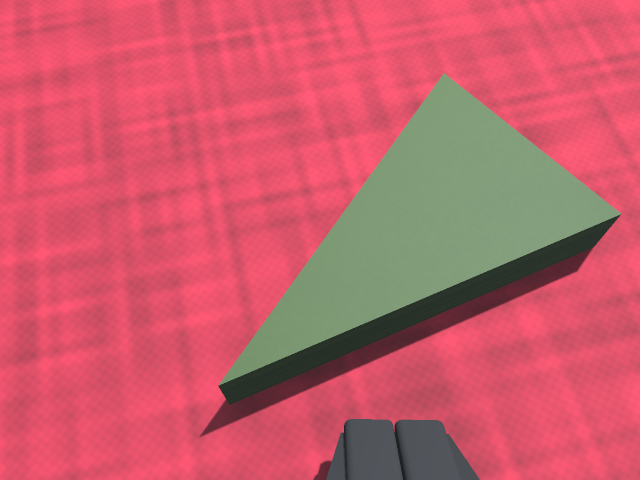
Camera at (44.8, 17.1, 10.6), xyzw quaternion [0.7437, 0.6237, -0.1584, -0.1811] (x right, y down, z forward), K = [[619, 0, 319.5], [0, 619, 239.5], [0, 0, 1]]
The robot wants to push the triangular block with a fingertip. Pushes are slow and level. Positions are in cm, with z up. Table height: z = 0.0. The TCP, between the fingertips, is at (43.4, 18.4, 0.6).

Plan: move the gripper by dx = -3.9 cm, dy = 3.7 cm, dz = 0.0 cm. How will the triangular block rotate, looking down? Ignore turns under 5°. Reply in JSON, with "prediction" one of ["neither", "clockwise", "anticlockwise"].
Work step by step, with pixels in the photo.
The push goes from (392, 454) to (537, 203).
In the photo, it goes mostly up.
The center of mass is at (431, 227).
The push's line passes right of the center of mass.
Pushing up, right of the center of mass, turns it counterclockwise.
Answer: {"prediction": "anticlockwise"}
